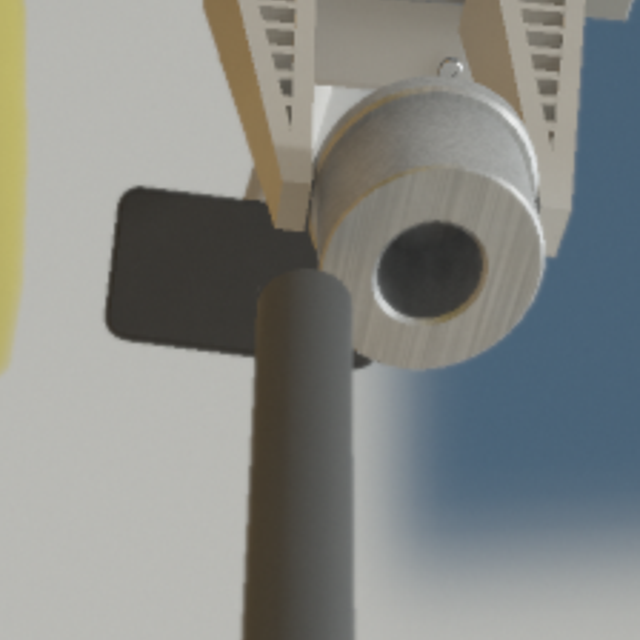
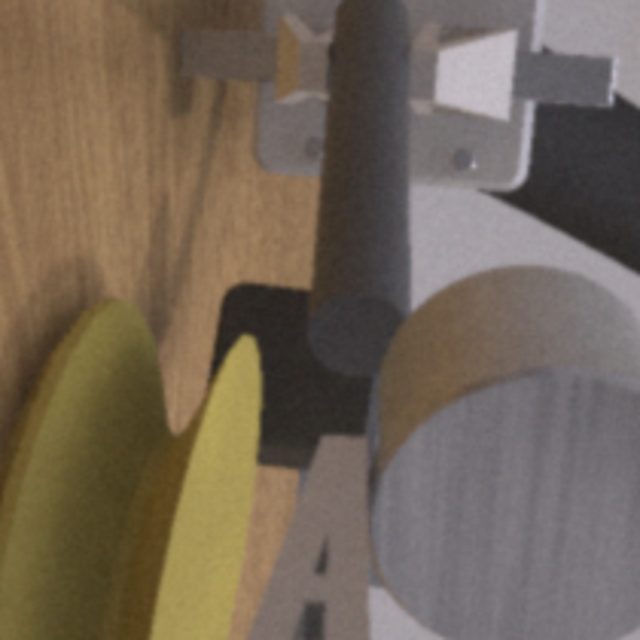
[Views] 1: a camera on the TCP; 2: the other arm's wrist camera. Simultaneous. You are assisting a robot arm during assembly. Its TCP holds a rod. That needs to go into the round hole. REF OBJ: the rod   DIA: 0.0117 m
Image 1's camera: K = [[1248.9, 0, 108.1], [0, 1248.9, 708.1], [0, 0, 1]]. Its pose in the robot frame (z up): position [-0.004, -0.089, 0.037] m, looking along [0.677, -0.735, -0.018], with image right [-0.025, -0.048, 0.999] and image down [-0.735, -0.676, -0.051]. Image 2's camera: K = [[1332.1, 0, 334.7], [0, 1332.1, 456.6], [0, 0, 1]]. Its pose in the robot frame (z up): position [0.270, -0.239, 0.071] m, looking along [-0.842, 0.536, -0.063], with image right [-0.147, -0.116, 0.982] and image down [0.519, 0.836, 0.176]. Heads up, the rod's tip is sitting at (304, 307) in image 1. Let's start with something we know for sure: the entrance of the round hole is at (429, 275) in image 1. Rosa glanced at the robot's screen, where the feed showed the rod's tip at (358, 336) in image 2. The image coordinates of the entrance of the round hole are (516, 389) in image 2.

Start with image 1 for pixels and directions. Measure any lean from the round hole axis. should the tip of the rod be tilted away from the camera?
yes
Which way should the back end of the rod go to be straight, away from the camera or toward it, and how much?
Toward the camera, 10.7 degrees.
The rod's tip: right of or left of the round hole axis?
Left
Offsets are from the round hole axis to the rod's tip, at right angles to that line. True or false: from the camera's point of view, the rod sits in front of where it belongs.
True
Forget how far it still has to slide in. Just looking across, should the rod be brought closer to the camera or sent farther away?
farther away
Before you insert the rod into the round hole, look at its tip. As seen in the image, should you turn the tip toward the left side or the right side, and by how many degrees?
The left side, 1.5 degrees
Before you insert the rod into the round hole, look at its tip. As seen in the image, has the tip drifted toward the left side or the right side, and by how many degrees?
The right side, 1.5 degrees
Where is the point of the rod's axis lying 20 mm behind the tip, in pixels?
(301, 425)
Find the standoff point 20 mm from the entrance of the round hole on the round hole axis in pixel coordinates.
(440, 359)
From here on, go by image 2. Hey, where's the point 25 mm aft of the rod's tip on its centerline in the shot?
(363, 212)
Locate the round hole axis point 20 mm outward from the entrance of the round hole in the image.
(499, 305)
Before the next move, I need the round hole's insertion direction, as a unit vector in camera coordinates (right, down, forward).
[-0.01, 0.54, -0.84]
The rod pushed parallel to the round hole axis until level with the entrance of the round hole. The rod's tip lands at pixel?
(358, 388)
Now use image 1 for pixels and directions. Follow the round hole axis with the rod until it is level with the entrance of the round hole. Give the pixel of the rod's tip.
(304, 260)
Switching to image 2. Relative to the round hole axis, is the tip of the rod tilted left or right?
Left
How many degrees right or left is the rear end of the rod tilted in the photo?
2.7° right.
